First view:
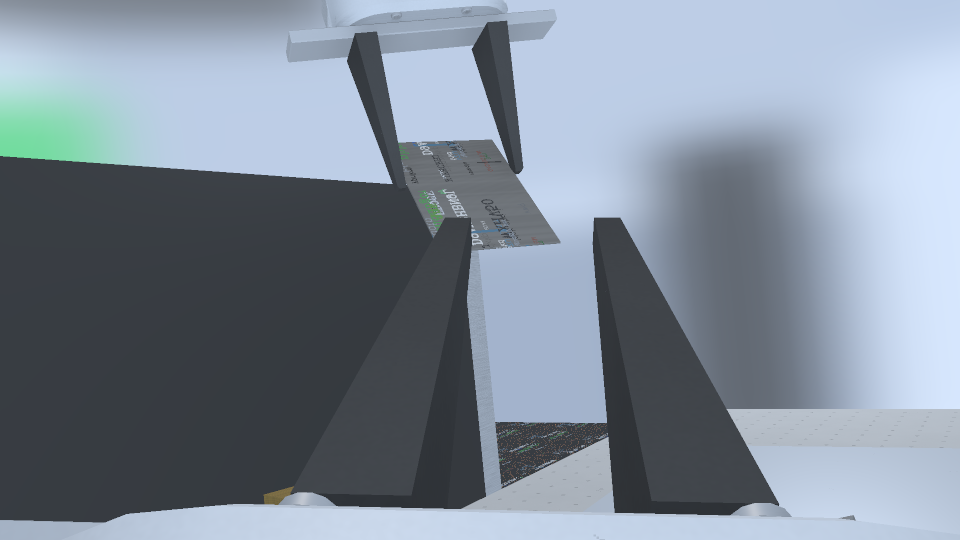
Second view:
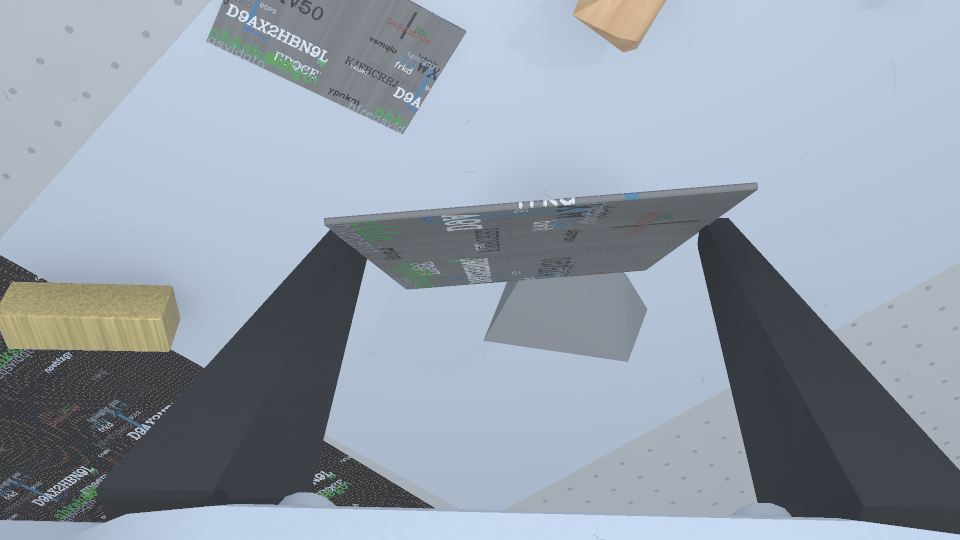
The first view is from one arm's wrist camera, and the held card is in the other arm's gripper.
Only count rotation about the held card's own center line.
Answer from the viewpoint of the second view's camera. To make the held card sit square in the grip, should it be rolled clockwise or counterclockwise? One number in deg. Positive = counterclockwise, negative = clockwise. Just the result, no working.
-5

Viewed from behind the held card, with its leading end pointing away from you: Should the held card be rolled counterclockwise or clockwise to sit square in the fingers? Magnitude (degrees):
clockwise, 5 deg

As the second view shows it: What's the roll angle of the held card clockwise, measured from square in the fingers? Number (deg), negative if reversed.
-5
